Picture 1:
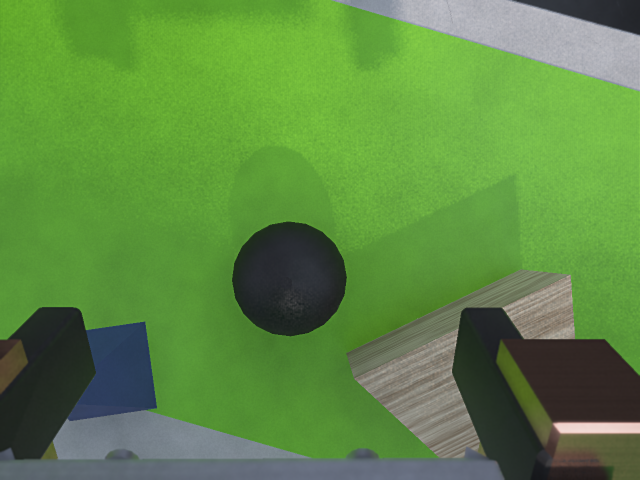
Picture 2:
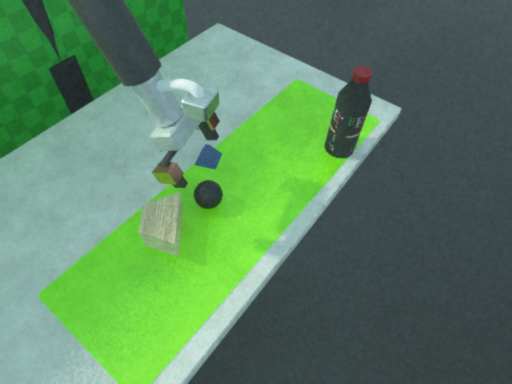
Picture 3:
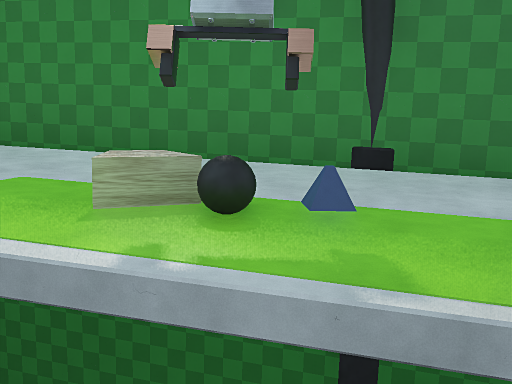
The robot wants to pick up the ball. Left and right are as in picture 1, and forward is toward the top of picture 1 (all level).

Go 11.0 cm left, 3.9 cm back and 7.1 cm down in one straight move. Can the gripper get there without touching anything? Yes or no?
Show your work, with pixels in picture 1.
Path of the gripper's tip: (274, 340) to (15, 403)
Height above the table: 10.7 cm to 3.7 cm
Nothing is in the way.
Answer: Yes
